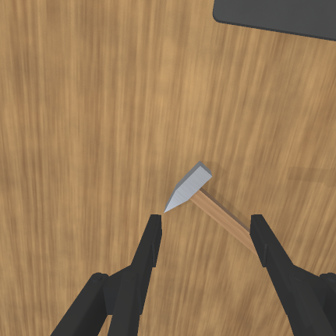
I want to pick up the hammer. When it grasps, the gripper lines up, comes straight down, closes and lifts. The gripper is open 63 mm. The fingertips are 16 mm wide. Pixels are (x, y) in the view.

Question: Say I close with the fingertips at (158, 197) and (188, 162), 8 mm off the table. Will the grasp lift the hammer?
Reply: No.
